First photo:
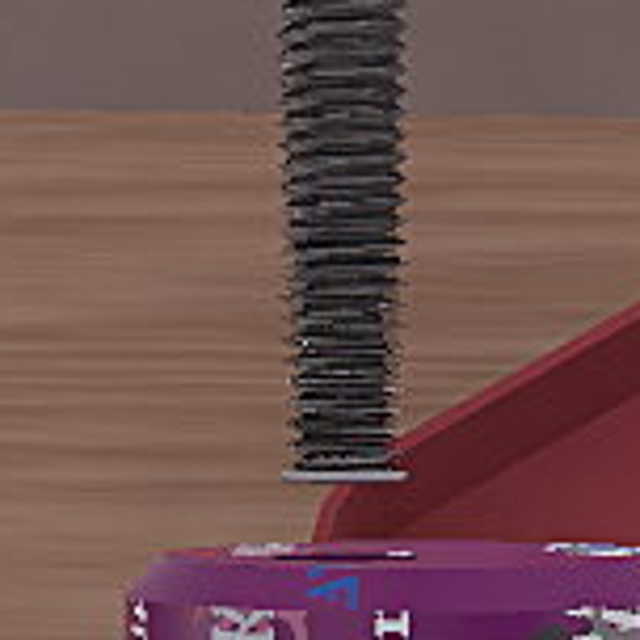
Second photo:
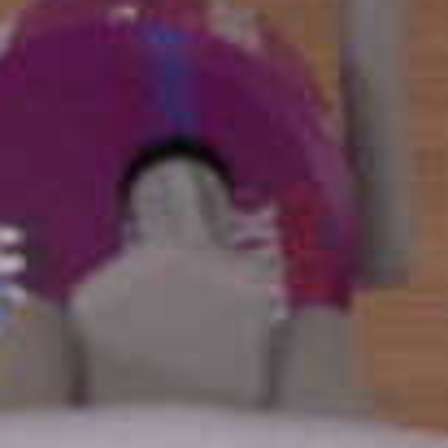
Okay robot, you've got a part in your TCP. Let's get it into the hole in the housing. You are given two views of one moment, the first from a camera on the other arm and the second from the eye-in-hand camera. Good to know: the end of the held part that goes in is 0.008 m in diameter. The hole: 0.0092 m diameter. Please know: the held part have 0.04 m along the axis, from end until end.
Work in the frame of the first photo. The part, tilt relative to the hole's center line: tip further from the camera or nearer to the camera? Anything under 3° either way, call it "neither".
neither

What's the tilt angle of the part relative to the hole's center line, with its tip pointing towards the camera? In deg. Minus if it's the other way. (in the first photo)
0
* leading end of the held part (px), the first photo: [344, 482]
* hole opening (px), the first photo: [346, 557]
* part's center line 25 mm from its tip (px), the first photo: [342, 63]
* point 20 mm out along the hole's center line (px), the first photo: [344, 226]
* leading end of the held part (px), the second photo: [179, 208]
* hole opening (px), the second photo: [177, 192]
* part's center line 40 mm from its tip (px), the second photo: [175, 354]
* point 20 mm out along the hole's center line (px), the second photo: [175, 253]
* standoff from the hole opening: 4.6 mm
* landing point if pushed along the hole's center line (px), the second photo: [179, 195]
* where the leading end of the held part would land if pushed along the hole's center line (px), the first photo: [344, 557]

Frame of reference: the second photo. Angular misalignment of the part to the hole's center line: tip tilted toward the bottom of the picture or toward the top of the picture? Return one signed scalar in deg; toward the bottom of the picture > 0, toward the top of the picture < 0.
0
